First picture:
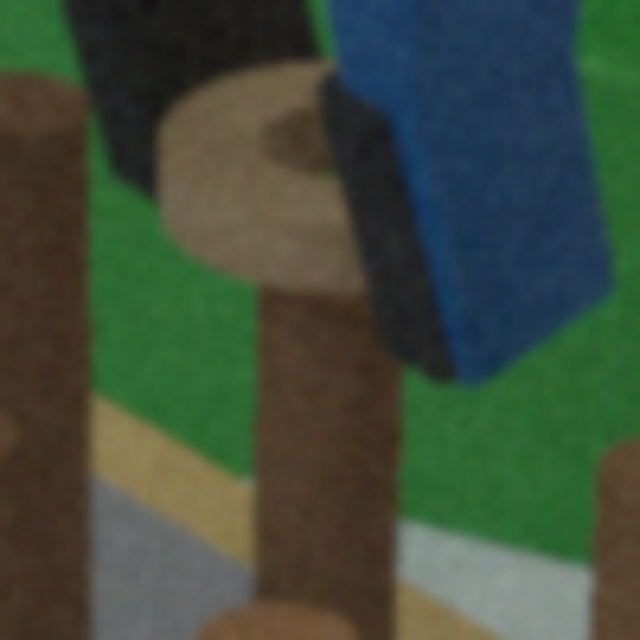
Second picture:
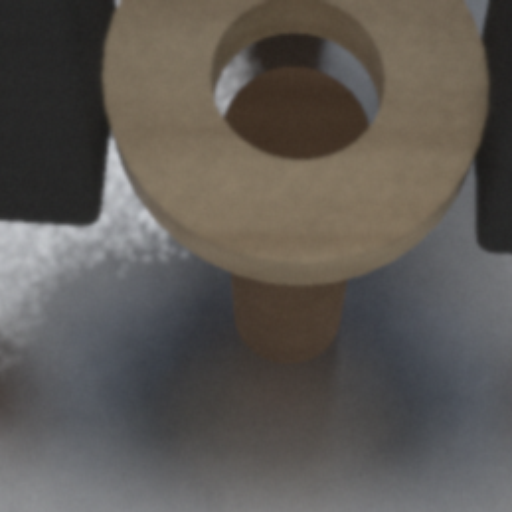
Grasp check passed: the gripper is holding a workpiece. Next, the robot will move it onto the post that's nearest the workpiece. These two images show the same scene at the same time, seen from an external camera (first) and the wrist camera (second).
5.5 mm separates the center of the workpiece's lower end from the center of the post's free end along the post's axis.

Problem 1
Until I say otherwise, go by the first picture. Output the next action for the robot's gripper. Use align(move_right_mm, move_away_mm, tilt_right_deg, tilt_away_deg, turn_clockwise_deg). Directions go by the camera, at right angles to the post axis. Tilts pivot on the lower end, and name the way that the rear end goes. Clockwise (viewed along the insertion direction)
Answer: align(-0.1, 0.0, 0, 0, 0)
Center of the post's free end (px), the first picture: [332, 279]
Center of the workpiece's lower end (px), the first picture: [335, 211]
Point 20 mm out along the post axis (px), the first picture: [337, 27]
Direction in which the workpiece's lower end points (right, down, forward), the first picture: [-0.01, 0.76, 0.65]
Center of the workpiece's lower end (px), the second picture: [296, 110]
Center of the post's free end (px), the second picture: [296, 137]
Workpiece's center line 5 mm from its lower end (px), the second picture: [298, 81]
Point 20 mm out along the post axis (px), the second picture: [302, 16]
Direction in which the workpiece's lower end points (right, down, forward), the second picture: [-0.12, 0.17, 0.98]
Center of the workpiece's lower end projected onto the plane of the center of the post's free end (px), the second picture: [295, 138]
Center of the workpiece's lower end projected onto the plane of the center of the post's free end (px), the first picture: [333, 279]

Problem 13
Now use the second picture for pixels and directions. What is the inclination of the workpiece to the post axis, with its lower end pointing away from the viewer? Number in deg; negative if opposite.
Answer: 0.0

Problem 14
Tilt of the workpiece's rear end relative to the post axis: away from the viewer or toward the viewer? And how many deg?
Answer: 0.0°
